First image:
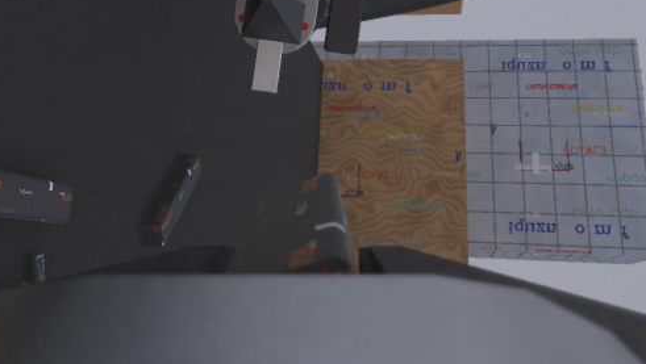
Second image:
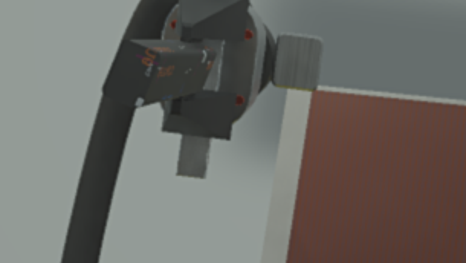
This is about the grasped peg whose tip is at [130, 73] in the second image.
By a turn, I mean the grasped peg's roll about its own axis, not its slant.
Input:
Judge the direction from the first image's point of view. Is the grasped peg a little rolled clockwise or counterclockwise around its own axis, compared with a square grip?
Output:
Counterclockwise
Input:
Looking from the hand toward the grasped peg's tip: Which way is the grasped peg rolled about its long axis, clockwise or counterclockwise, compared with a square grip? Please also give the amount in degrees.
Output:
15° counterclockwise
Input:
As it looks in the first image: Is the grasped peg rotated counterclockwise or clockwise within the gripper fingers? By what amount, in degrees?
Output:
15° counterclockwise
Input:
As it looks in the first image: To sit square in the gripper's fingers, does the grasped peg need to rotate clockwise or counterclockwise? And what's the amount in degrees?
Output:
15° clockwise
